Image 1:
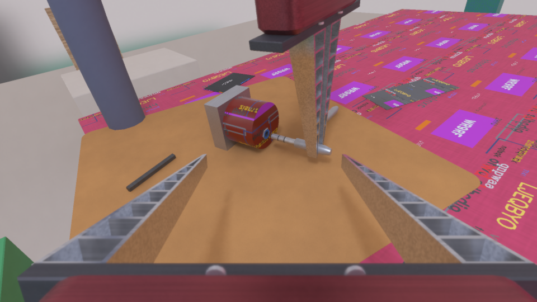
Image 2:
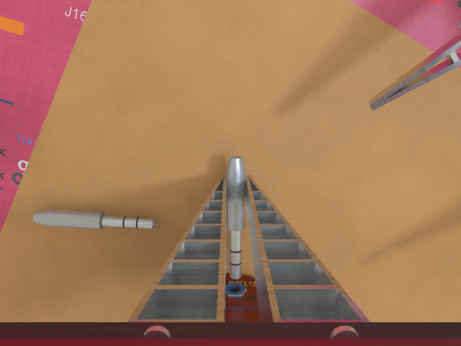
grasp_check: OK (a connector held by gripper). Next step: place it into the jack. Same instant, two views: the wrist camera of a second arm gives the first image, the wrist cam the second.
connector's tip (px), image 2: x=235, y=277
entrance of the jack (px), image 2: x=234, y=289
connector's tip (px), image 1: x=271, y=136
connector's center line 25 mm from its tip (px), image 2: x=235, y=235
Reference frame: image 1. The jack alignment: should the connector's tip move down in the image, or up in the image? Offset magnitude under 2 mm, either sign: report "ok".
ok
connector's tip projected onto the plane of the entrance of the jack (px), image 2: x=235, y=288
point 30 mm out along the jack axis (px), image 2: x=235, y=239
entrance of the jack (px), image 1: x=266, y=134
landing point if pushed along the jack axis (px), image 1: x=266, y=134
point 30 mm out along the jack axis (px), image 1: x=290, y=140
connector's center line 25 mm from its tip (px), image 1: x=291, y=141
